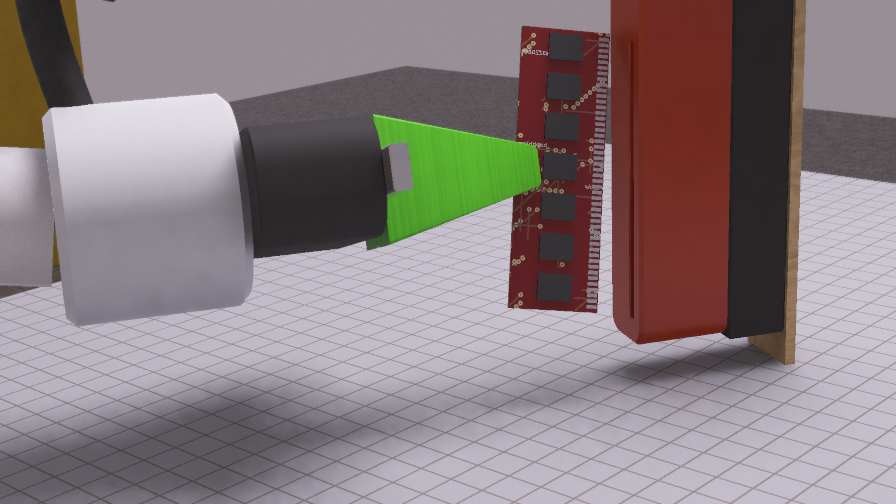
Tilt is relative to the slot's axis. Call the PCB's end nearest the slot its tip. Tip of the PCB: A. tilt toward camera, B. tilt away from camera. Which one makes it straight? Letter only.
B

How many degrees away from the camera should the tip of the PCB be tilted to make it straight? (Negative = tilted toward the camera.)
5°

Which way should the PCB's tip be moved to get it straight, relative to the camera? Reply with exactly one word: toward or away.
away

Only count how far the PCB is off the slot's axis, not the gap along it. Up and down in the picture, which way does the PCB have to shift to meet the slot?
Down

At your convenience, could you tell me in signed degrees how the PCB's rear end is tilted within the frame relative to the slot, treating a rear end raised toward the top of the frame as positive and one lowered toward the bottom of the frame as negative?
+10°

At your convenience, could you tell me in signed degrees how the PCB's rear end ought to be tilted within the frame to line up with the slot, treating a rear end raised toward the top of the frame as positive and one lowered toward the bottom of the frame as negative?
-10°
